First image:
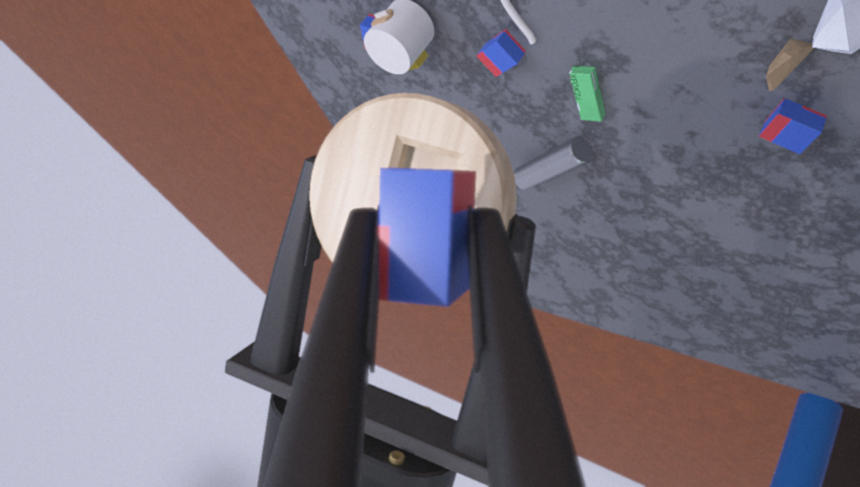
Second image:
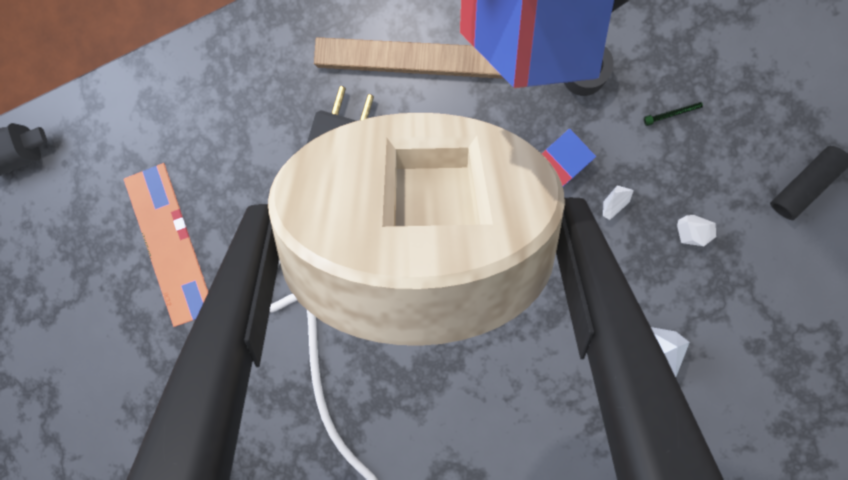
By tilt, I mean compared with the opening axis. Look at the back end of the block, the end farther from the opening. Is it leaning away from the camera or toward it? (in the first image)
Toward it

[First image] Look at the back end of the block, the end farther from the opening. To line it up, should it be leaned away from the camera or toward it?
Away

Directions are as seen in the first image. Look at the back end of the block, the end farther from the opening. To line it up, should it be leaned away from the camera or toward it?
Away

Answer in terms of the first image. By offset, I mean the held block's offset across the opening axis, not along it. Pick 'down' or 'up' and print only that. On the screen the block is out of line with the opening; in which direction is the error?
down

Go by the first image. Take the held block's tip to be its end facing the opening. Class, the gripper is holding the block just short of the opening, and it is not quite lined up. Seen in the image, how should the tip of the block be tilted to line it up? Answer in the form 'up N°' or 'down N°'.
up 2°

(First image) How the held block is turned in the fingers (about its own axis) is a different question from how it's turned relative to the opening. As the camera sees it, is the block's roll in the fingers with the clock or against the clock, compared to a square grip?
with the clock

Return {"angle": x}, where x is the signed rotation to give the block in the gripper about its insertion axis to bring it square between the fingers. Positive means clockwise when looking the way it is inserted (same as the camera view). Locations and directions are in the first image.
{"angle": -2}

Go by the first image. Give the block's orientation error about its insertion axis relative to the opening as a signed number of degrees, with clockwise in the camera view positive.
-14°

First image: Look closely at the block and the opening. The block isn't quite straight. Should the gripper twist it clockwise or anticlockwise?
clockwise

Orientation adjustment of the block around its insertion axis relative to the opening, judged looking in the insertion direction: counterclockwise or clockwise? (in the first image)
clockwise

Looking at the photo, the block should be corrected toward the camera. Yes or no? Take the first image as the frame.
No

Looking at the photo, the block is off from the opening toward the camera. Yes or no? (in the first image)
Yes

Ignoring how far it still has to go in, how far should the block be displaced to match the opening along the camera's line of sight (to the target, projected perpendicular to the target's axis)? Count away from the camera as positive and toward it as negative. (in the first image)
+13 mm
